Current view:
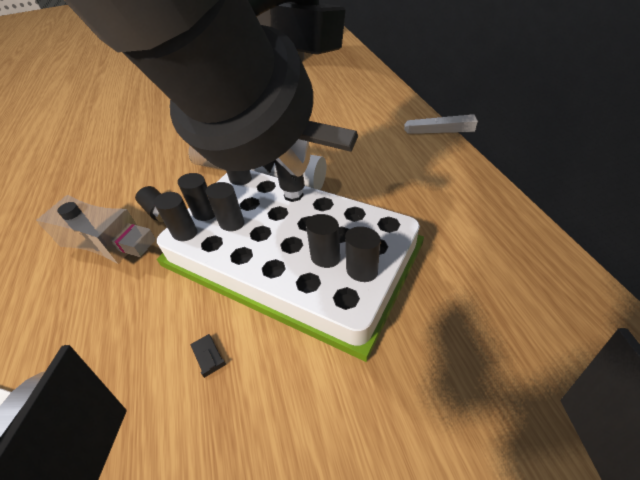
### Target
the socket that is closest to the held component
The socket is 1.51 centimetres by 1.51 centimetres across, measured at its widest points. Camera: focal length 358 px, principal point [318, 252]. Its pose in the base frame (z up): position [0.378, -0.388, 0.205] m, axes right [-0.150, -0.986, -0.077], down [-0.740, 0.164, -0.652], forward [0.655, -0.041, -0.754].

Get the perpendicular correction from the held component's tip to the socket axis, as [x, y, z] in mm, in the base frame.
[0.0, 0.0, 0.0]
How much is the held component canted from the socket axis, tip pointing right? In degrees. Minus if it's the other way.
0
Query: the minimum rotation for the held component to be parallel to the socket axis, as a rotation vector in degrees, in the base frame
[0, 0, 0]
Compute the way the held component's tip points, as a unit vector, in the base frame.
[0.00, 0.00, -1.00]
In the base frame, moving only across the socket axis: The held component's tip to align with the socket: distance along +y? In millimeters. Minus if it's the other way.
0
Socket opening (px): [293, 195]
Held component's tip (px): [293, 192]
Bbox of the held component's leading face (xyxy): [284, 187, 302, 198]
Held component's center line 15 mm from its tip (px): [290, 176]
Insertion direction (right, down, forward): [0.08, 0.65, 0.75]
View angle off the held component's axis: 51°
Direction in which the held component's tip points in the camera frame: [0.08, 0.65, 0.75]
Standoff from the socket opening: 2 mm
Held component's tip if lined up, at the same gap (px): [293, 192]
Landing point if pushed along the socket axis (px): [293, 195]
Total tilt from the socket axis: 0°
